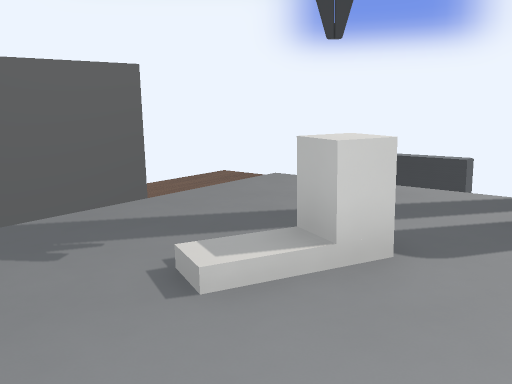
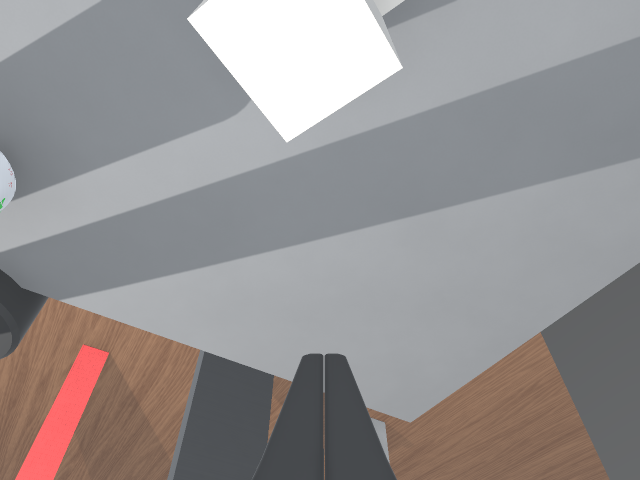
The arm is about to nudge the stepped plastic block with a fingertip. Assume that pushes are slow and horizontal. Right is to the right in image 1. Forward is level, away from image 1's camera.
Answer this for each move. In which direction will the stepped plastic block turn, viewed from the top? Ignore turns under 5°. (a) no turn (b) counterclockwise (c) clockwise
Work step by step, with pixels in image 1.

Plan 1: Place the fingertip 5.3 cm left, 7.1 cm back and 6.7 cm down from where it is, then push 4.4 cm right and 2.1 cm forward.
Center of mass: (320, 211)
Path: (256, 152) to (331, 146)
Looking along the push, its line passes 0.7 cm left of the center of mass.
Pushing on the left turns it clockwise.
Answer: c
